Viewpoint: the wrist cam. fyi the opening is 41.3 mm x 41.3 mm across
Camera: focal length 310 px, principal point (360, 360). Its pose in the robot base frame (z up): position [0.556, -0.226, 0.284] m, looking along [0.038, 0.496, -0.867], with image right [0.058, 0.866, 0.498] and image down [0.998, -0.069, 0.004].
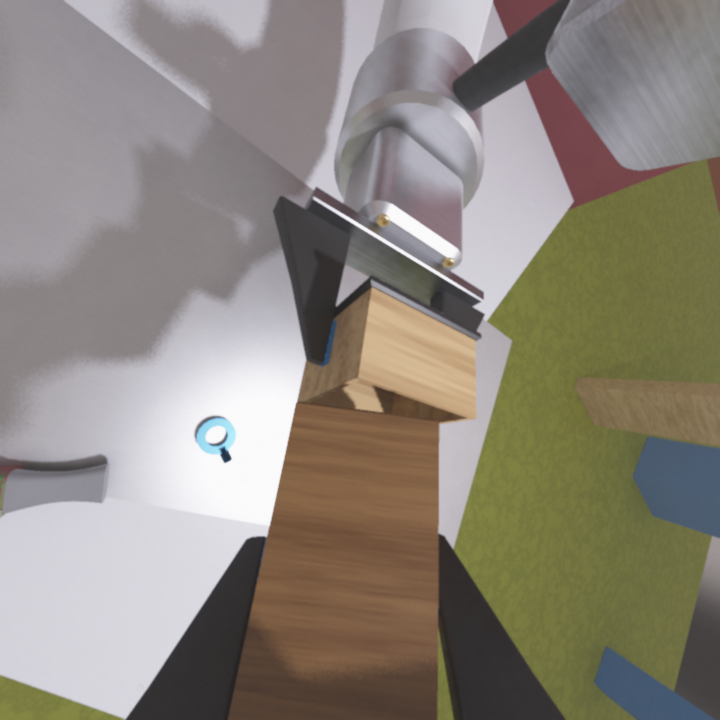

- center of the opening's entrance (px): (379, 411)
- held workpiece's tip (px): (362, 425)
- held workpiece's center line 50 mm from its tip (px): (338, 640)
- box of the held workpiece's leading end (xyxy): [299, 401, 435, 443]
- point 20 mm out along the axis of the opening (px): (371, 472)
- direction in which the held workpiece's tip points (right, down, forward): [0.12, -0.90, 0.43]
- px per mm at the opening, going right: 2.9
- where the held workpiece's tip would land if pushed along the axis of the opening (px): (366, 399)
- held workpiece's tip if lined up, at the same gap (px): (376, 435)
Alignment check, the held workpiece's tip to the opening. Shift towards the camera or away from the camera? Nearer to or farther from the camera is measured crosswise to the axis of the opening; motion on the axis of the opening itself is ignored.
away
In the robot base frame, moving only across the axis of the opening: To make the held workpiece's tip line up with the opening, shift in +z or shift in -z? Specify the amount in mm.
-z, 7.2 mm
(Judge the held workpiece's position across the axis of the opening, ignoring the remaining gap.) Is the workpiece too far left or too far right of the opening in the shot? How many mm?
Left, 4.7 mm
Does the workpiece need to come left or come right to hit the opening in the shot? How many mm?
Right, 4.7 mm
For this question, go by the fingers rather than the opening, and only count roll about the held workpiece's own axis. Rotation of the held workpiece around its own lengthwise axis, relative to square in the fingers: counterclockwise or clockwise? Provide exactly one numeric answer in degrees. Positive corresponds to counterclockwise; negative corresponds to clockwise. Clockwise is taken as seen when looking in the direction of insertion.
-2
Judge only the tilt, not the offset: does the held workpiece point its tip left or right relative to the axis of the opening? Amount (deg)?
left, 1 degree
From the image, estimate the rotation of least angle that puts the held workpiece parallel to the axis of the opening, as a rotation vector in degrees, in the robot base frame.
[1, 2, 0]
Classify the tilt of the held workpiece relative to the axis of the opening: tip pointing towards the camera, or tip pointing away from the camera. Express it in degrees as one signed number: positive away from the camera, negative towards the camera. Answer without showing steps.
2
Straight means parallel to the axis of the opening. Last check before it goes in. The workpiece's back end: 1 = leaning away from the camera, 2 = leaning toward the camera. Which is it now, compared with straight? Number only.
2
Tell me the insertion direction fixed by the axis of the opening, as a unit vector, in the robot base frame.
[-0.88, 0.38, -0.28]
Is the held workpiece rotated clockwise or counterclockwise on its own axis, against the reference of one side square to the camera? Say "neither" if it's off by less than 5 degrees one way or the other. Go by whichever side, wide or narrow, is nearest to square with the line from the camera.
neither
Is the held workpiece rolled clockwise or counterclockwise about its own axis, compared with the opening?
counterclockwise
